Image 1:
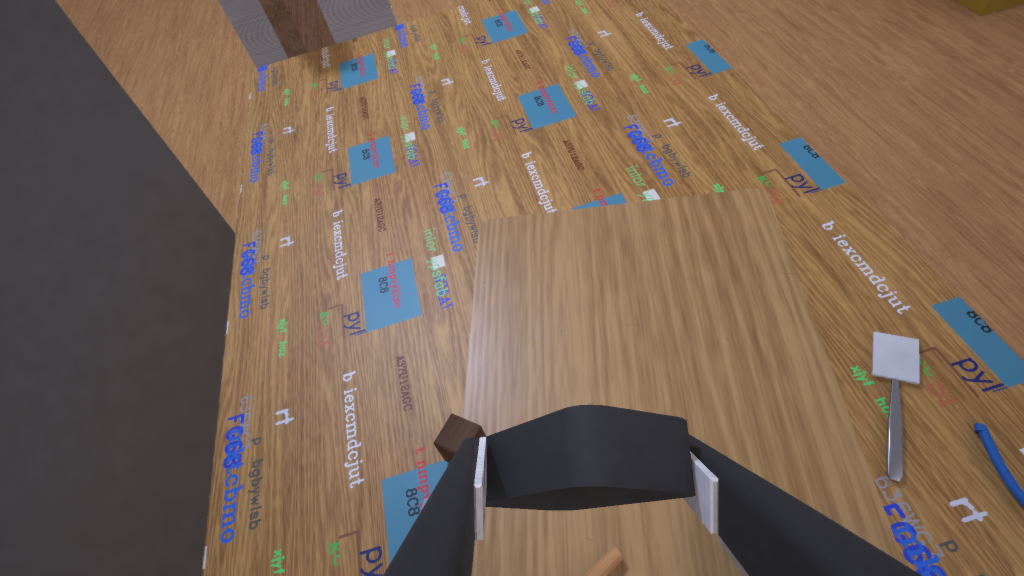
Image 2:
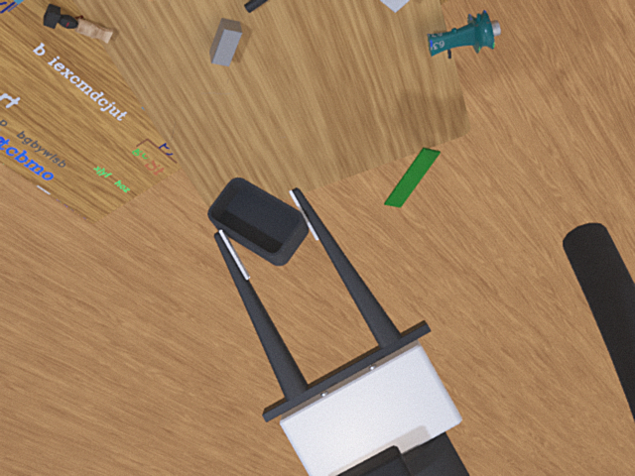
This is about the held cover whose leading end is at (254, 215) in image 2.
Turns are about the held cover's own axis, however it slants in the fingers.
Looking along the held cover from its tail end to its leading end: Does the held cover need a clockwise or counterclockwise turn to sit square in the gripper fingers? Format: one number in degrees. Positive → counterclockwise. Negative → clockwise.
29

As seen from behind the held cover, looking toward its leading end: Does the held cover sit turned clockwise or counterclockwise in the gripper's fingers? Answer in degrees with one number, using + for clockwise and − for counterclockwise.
29

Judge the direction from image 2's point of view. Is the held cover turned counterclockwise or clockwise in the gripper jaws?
counterclockwise
